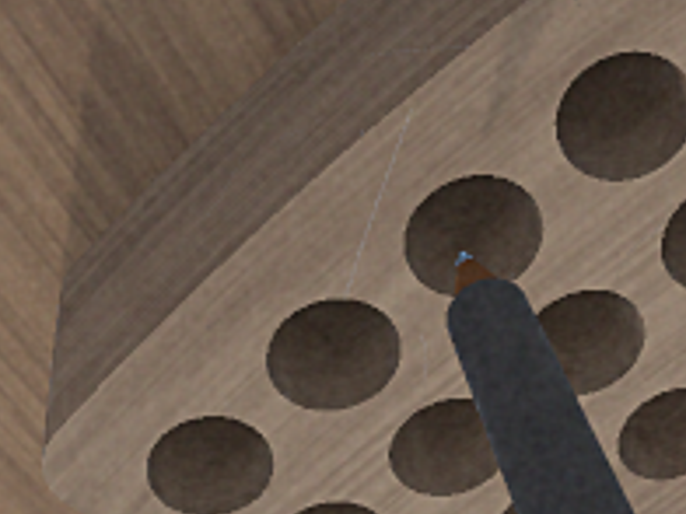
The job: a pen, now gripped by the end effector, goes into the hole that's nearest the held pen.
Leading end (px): (462, 255)

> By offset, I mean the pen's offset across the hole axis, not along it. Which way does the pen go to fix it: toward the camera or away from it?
Away from the camera, 2.2 mm.

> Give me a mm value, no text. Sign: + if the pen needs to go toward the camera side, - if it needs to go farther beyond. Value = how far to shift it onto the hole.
-2.2

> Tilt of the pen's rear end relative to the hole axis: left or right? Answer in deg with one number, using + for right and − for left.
1

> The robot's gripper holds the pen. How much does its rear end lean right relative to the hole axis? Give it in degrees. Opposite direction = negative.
1

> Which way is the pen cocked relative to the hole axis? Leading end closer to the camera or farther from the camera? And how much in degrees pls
Farther, 4 deg

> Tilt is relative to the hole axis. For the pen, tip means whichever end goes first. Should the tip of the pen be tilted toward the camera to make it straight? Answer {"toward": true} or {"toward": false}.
{"toward": true}
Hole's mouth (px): (474, 237)
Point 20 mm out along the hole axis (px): (516, 341)
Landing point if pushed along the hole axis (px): (451, 227)
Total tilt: 4 deg
